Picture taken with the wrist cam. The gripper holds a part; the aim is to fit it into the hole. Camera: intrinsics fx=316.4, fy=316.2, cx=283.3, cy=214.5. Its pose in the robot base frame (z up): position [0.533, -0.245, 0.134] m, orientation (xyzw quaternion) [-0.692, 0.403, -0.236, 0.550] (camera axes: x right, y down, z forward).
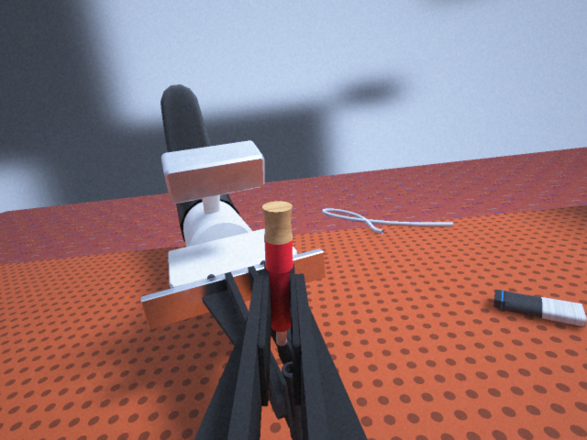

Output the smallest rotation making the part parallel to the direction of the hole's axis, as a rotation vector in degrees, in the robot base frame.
[-6, 0, 0]
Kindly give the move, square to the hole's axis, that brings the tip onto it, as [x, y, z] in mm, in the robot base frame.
[-1.2, -3.7, -0.2]
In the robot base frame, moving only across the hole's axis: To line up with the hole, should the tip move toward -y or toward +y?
-y
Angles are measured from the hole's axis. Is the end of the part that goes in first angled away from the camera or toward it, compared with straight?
away
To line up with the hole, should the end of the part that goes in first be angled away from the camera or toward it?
toward
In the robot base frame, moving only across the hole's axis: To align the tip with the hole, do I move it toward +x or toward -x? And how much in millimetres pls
1.2 mm -x
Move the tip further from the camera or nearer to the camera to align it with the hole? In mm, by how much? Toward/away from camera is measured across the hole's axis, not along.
3.3 mm nearer
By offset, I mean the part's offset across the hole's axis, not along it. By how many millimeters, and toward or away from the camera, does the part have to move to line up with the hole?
3.3 mm toward the camera.
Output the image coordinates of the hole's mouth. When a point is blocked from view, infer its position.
(290, 368)
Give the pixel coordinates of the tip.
(281, 342)
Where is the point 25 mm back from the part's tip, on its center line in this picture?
(279, 285)
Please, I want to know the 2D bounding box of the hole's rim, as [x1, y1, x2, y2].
[284, 363, 296, 373]
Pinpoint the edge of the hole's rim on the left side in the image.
(284, 369)
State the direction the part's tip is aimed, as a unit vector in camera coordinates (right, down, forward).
[0.02, 0.92, 0.38]
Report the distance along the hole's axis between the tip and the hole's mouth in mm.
9.5 mm
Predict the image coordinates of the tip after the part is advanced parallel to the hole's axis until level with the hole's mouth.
(284, 362)
